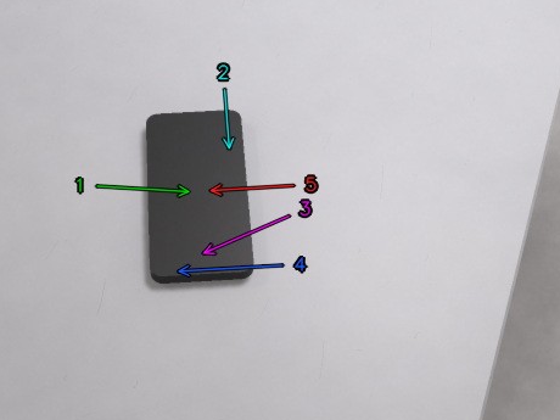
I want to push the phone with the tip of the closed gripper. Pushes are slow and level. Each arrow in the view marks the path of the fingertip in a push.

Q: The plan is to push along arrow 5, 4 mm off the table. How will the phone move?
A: It slides along with almost no turn.
